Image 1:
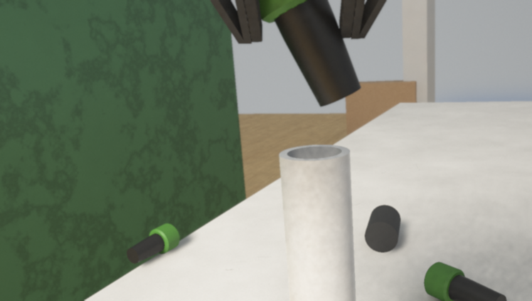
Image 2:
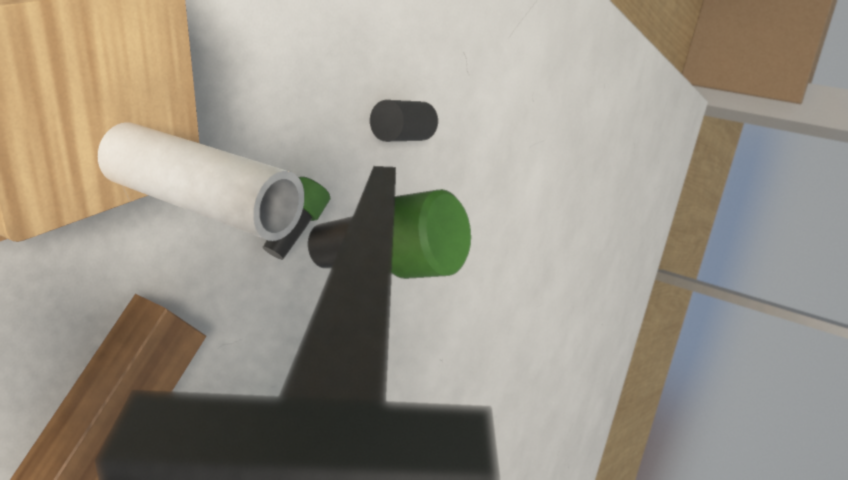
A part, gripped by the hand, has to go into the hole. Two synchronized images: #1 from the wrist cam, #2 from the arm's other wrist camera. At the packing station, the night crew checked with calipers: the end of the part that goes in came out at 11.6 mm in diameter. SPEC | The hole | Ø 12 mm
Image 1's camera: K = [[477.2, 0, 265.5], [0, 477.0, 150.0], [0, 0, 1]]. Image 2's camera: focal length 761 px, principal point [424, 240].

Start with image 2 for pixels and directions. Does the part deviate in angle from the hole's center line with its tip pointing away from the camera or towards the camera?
Away
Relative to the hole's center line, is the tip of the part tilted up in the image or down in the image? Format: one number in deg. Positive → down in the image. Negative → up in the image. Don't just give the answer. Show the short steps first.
Tip at [324, 245]
30 mm back along its center line: [438, 233]
If it were straight, that would be at [443, 289]
The difference has a component of 50.8 px up in the image
At about 5.28 px/mm, that's 50.8 / 5.28 = 9.6 mm
Its rear end leans asin(9.6 / 30) = 19° that way, so its tip points down in the image
Answer: 19
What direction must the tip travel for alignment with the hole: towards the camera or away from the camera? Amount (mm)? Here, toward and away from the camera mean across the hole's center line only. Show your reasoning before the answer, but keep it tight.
Image 2: tip at [324, 245], hole at [279, 206]
Image 1: tip at [340, 96], hole at [314, 152]
Let g be the gap along the axis, d the offset away from image 2's camera, and s the offset downward in image 2
s ≈ 4.8 mm
In image 2 it looks 11.4 mm out along the axis: 0.76 g + 0.65 d - 0.01 s = 11.4
In image 1 it looks 11.5 mm out along the axis: 0.97 g + 0.19 d - 0.12 s = 11.5
Solving: g = 11.7 mm, d = 4.0 mm
Answer: 4.0 mm towards
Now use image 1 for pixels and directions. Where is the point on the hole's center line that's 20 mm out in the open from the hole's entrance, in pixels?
[309, 59]
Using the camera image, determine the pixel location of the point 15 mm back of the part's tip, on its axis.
[310, 32]
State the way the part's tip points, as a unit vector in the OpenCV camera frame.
[0.44, 0.89, 0.14]
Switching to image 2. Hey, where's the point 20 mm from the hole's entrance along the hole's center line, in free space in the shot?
[352, 231]
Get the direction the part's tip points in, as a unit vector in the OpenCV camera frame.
[-0.79, 0.08, 0.60]
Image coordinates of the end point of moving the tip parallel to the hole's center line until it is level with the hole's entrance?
[283, 231]
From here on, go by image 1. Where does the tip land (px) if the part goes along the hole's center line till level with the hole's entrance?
[342, 149]
